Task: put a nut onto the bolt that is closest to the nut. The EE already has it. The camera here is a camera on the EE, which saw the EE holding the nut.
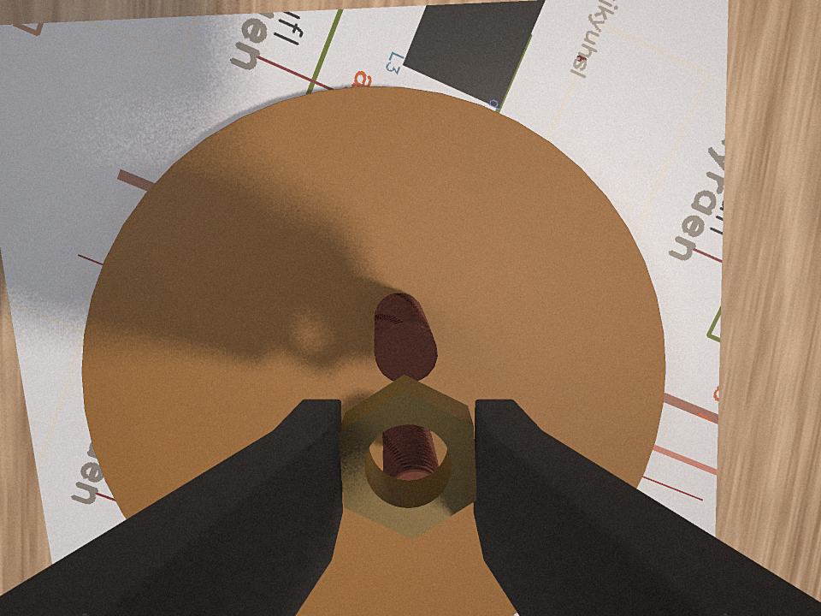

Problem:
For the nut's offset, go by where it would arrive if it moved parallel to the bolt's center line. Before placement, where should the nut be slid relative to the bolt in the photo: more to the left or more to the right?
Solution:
It should be slid more to the right.
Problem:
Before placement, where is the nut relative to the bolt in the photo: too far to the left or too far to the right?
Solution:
It's too far to the left.
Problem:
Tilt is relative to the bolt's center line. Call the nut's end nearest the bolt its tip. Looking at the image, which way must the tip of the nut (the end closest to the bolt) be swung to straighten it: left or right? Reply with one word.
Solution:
left
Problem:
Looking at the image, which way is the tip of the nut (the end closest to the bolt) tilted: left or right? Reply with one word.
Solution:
right
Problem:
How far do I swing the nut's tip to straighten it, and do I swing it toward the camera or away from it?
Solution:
2°, toward the camera
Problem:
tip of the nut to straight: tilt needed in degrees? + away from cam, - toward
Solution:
-2°
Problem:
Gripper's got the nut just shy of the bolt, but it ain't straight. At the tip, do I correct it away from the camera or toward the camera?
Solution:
Toward
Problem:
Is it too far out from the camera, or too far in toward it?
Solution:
Too far out from the camera, 12.5 mm.
